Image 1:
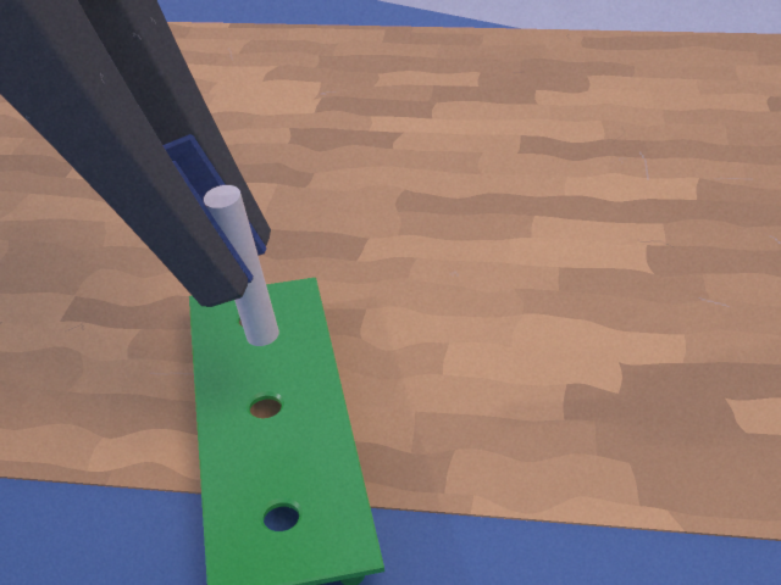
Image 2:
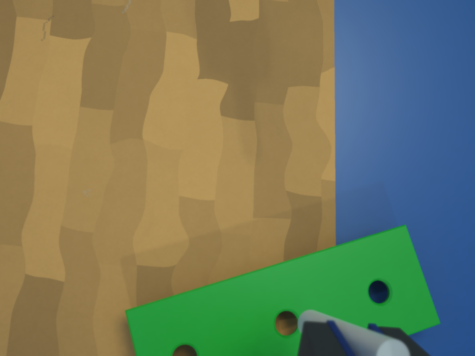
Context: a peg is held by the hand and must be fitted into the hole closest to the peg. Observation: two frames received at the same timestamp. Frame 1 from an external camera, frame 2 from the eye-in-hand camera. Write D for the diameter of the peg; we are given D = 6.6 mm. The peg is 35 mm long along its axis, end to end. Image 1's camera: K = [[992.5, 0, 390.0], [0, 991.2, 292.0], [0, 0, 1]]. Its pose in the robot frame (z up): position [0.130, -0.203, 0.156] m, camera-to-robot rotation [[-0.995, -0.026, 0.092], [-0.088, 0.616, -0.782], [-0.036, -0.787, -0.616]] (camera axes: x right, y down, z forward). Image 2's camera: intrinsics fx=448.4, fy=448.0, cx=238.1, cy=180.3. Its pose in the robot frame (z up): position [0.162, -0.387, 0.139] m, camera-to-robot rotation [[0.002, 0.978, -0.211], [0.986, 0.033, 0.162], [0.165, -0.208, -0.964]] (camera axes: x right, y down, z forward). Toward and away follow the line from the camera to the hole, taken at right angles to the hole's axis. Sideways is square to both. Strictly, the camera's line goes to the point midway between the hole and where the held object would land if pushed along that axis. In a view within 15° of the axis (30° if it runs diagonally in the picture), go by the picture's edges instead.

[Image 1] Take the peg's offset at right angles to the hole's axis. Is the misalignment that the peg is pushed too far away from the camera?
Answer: No

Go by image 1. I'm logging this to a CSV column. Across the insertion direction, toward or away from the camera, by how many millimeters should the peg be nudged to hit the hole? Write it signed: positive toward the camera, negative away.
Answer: -0.8

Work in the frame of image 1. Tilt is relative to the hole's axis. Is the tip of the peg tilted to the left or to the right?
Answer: The tip is tilted to the right.

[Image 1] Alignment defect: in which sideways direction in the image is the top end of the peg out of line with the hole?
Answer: Left

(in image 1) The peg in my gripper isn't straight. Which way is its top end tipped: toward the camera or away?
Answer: Toward the camera.

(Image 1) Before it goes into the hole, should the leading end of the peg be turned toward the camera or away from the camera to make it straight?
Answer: toward
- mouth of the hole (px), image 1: (265, 404)
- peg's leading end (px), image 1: (262, 334)
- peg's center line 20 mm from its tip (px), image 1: (240, 259)
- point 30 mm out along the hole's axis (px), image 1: (247, 294)
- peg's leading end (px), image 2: (310, 323)
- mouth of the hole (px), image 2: (287, 323)
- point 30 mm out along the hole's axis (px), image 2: (323, 336)
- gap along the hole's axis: 0.0200 m
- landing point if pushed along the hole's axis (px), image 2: (288, 316)
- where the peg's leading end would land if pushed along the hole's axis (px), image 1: (273, 405)

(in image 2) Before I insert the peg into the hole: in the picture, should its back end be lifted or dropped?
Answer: Lifted

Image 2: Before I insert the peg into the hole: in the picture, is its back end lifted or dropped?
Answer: Dropped
